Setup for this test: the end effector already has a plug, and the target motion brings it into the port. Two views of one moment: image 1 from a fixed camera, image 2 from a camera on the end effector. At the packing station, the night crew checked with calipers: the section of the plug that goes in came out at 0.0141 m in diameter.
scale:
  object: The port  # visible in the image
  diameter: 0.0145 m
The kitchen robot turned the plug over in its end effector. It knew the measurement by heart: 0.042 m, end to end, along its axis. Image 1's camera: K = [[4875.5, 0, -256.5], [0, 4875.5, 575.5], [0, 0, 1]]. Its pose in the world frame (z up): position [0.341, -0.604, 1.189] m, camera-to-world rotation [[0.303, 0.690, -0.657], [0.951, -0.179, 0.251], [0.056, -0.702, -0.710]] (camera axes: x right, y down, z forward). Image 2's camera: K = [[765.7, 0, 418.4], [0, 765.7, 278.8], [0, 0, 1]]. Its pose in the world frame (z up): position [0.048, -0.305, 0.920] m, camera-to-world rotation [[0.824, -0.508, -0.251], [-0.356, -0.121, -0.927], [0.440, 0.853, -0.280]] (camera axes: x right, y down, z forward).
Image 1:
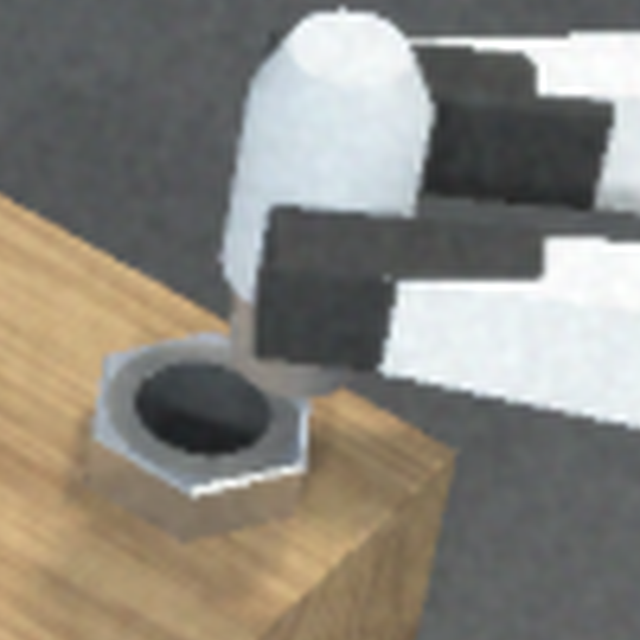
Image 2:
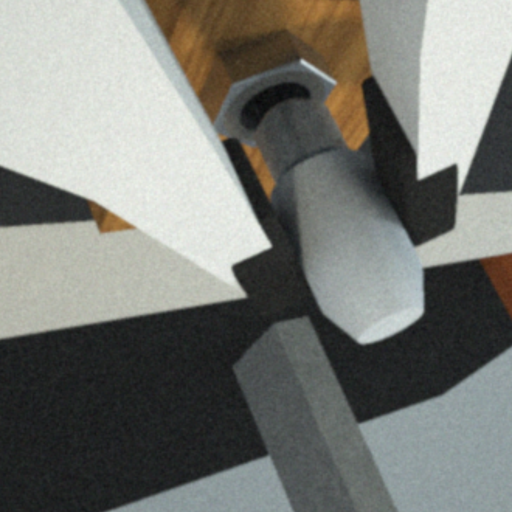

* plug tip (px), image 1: (291, 366)
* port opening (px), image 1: (202, 408)
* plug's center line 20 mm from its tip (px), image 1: (318, 221)
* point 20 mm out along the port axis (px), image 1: (226, 266)
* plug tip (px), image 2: (287, 116)
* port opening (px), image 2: (275, 107)
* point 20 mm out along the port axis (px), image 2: (318, 194)
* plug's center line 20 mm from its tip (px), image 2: (334, 210)
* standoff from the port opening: 7.9 mm
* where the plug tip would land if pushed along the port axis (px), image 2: (270, 81)
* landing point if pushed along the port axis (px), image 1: (281, 421)
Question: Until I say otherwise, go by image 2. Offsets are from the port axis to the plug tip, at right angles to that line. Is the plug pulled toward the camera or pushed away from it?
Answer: pulled
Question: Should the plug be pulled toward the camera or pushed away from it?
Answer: pushed
